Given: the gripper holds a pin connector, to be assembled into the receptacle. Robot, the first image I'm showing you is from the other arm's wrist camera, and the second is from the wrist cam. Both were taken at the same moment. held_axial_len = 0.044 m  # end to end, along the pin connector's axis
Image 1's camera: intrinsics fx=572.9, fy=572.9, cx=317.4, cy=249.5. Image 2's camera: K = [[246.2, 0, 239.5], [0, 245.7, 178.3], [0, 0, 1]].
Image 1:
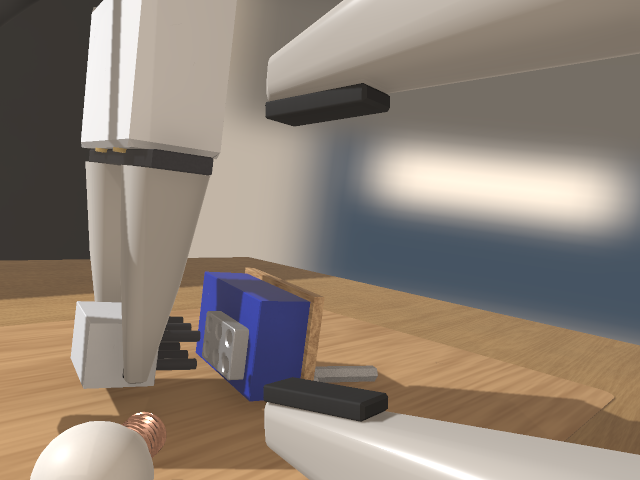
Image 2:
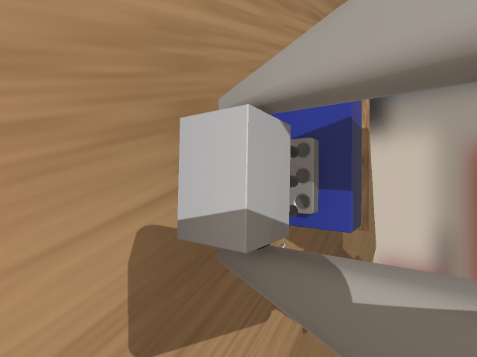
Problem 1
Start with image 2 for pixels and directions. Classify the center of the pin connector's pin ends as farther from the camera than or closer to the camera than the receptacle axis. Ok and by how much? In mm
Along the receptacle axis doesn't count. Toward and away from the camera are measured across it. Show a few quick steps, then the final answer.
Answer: Image 2: tip at (279, 181), receptacle at (289, 175)
Image 1: tip at (188, 341), receptacle at (217, 344)
Let g be the gap along the axis, d the offset away from image 2's camera, and s the offset downward in image 2
s ≈ 2.6 mm
In image 2 it looks 4.0 mm out along the axis: 0.41 g + 0.91 d - 0.02 s = 4.0
In image 1 it looks 12.4 mm out along the axis: 0.93 g + 0.12 d - 0.35 s = 12.4
Solving: g = 14.6 mm, d = -2.1 mm
Final answer: Closer, 2.1 mm
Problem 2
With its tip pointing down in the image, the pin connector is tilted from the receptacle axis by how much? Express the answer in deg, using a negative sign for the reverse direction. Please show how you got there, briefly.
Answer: Tip at (279, 181)
30 mm back along its center line: (238, 179)
If it were straight, that would be at (237, 180)
The difference has a component of 1.6 px up in the image
At about 3.08 px/mm, that's 1.6 / 3.08 = 0.5 mm
Its rear end leans asin(0.5 / 30) = 1° that way, so its tip points down in the image
Final answer: 1
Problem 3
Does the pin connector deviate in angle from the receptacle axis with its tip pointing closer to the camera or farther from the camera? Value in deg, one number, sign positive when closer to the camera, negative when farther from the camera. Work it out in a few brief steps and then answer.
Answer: Tip at (279, 181)
30 mm back along its center line: (238, 179)
If it were straight, that would be at (237, 180)
The difference has a component of 1.1 px closer to the camera
At about 2.5 px/mm, that's 1.1 / 2.5 = 0.4 mm
Its rear end leans asin(0.4 / 30) = 1° that way, so its tip points farther from the camera
Final answer: -1
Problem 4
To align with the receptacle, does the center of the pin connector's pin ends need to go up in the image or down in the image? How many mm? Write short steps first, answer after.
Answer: Tip at (279, 181), receptacle at (289, 175)
Gap along the axis ≈ 14.6 mm
Pushed straight in, it lands at (293, 181)
Its miss has a component of 5.4 px down in the image
Scale that way ≈ 2.11 px/mm
Offset = 5.4 / 2.11 = 2.6 mm
Final answer: Up, 2.6 mm
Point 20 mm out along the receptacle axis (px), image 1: (173, 345)
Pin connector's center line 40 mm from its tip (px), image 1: (91, 342)
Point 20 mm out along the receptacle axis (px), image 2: (269, 174)
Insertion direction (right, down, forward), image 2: [0.58, 0.01, 0.81]
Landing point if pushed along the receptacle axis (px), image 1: (219, 341)
